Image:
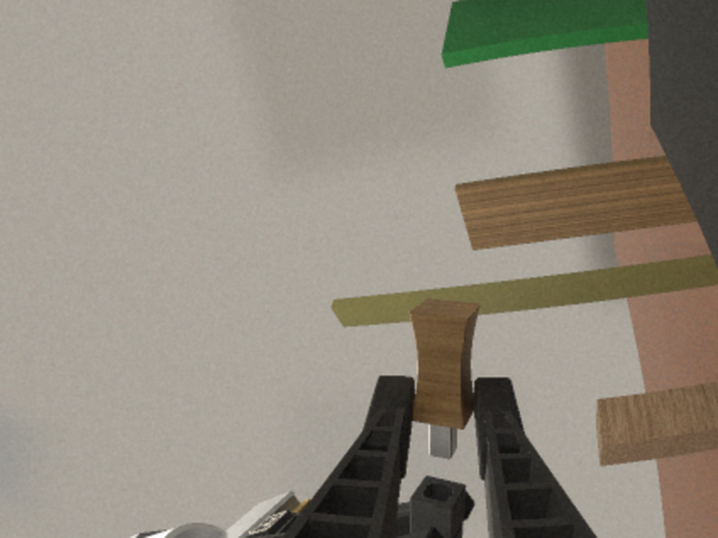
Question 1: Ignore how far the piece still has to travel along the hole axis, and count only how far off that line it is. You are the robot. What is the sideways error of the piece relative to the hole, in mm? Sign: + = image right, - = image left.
+0.9 mm

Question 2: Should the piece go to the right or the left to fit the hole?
It should go to the left.

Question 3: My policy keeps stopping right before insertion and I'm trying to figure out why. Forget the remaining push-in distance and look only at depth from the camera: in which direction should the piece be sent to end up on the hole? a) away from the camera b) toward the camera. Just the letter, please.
b

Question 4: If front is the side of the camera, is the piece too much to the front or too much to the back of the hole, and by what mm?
Too much to the back, 2.8 mm.

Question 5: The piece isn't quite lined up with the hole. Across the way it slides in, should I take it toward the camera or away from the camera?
toward
